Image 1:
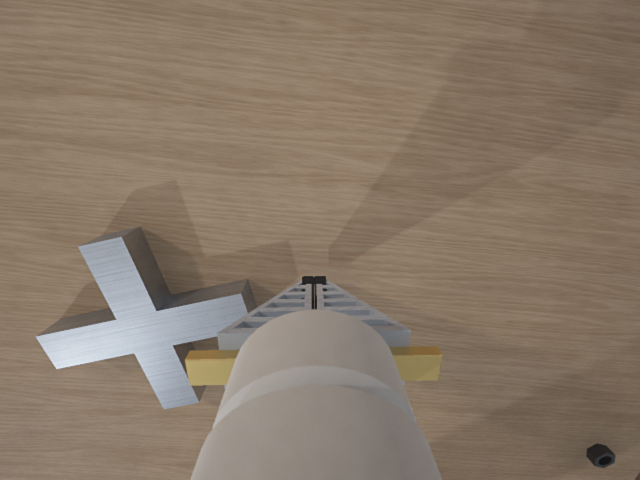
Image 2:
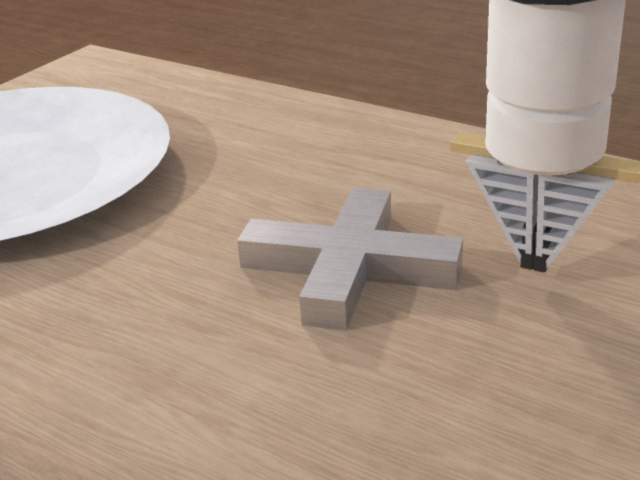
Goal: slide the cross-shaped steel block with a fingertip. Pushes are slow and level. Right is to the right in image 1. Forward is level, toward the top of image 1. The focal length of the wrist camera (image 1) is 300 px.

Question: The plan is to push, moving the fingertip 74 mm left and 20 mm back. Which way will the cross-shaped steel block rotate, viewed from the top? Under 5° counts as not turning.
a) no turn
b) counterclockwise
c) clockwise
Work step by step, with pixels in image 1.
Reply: The push goes from (314, 284) to (197, 314).
In image 1, it goes mostly left.
The center of mass is at (153, 323).
The push's line passes through the center of mass.
Pushing left, through the center of mass, slides it with almost no turn.
Answer: a
